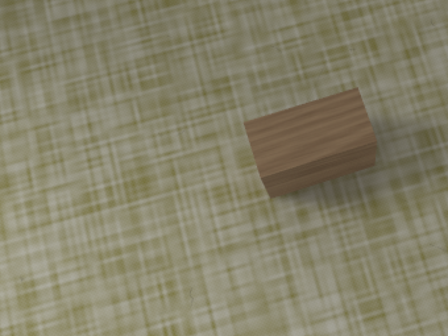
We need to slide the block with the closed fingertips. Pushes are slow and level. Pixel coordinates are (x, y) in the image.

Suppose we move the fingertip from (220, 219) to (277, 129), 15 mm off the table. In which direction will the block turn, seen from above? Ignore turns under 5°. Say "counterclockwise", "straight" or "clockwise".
clockwise
